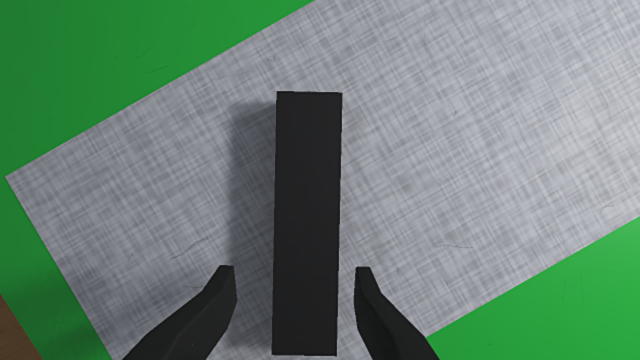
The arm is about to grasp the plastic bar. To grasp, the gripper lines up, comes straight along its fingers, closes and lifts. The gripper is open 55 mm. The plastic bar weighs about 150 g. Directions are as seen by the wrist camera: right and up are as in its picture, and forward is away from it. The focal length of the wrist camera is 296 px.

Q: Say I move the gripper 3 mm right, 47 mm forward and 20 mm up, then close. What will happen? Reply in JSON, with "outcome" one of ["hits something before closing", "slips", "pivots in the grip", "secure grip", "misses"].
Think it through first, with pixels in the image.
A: Open fingertips: (261, 226) and (350, 227)
Their height above the table: 22 mm
Way in: clear.
The fingers overlap it by 7 mm from their tips.
Width at the pads: 39 mm
Once gripped, the pads press on it head-on.
Weight: about 150 g
Center of mass: (307, 221)
The pads can hold that.
Answer: {"outcome": "secure grip"}
